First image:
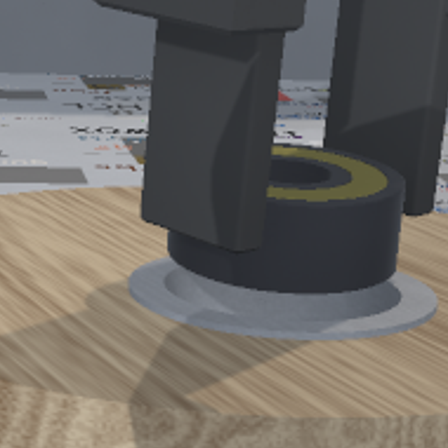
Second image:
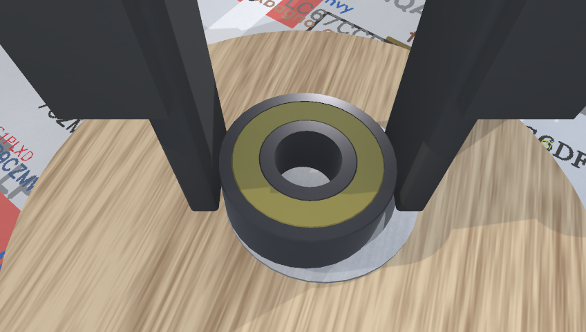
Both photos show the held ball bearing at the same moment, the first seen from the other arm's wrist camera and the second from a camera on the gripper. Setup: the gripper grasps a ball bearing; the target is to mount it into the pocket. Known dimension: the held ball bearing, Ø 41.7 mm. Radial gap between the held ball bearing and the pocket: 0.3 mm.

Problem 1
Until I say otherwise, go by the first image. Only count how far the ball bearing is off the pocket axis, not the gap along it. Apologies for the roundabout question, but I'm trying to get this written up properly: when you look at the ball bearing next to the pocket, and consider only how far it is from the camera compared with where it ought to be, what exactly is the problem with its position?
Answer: It's too far from the camera

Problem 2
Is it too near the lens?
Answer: No

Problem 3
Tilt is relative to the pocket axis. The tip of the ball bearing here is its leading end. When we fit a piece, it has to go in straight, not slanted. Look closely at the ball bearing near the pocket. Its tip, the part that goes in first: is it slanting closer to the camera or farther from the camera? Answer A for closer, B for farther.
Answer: B
